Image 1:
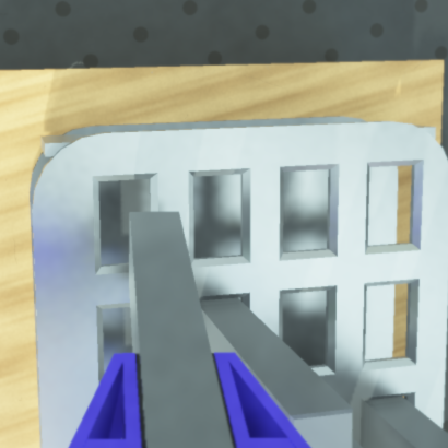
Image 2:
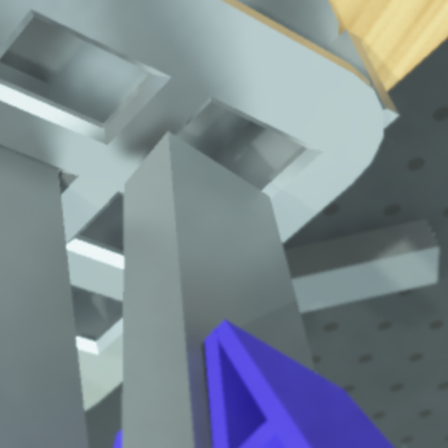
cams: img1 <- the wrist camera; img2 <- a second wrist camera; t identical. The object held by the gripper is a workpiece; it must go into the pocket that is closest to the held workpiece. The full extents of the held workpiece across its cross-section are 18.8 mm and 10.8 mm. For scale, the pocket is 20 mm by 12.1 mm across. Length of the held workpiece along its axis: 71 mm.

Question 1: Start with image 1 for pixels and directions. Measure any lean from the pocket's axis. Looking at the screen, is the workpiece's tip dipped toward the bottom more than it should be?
No
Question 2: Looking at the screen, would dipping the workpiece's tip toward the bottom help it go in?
Yes
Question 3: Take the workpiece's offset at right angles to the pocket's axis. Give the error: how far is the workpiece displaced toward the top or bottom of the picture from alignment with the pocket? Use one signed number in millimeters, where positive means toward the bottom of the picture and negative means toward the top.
+4.6 mm
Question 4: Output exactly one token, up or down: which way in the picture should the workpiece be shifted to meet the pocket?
up
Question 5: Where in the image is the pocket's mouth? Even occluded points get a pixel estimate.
[126, 223]
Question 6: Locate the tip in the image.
[153, 247]
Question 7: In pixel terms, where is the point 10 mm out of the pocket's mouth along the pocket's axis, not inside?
[135, 234]
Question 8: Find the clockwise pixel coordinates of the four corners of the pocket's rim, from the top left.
[99, 182], [151, 179], [152, 264], [101, 268]
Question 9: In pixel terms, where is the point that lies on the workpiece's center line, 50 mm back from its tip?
[176, 425]
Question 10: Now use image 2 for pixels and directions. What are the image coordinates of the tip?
[197, 188]
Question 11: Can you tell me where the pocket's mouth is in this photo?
[236, 156]
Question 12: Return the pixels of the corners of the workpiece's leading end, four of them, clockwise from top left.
[168, 133], [265, 195], [224, 241], [128, 182]
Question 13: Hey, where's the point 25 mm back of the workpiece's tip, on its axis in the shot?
[210, 296]
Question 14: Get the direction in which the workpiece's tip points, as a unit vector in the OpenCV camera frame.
[0.00, -0.39, 0.92]
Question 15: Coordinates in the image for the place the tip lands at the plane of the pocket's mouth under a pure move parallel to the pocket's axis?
[191, 167]
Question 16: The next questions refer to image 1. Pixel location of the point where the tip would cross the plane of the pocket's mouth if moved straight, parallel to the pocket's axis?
[149, 242]
